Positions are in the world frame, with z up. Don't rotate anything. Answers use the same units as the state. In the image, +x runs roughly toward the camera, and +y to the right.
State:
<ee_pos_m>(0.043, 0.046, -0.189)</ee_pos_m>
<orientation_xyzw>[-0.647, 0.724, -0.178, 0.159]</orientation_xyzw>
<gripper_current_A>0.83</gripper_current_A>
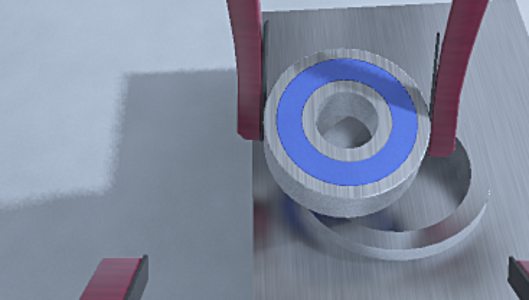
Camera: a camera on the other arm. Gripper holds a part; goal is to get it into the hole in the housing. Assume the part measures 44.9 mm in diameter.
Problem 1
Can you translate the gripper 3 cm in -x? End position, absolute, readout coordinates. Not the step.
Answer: (0.013, 0.046, -0.189)
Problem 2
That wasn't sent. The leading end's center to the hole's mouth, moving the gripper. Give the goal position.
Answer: (0.044, 0.060, -0.198)
